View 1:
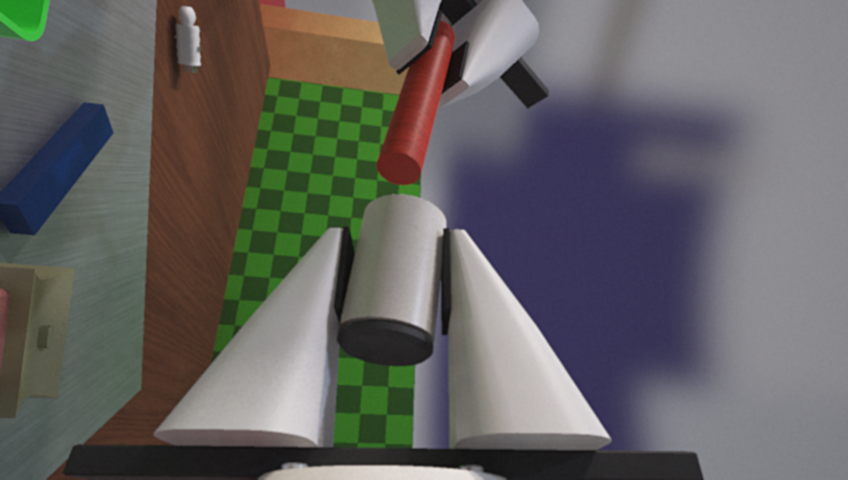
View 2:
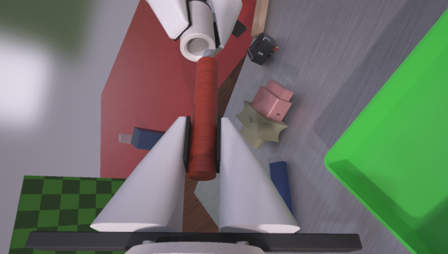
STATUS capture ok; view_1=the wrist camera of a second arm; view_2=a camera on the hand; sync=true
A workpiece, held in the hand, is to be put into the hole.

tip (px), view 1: (398, 169)
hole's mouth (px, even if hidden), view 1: (405, 219)
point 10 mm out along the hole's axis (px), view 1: (409, 193)
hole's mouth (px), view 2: (198, 48)
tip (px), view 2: (207, 64)
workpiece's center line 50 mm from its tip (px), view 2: (204, 130)
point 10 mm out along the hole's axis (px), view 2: (198, 59)
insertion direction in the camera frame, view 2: [-0.09, -0.85, 0.52]
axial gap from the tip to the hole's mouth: 15.6 mm
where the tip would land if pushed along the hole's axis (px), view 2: (206, 48)
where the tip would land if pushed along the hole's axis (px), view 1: (391, 210)
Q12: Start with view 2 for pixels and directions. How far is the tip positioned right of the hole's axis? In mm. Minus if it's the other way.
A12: +5.7
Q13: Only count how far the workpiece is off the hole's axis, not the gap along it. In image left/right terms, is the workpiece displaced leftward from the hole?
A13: No
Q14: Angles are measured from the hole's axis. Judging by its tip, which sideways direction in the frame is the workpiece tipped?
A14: Right
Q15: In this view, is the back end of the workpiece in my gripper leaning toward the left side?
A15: Yes
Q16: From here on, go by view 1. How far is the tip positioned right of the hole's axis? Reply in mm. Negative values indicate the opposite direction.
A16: -4.5
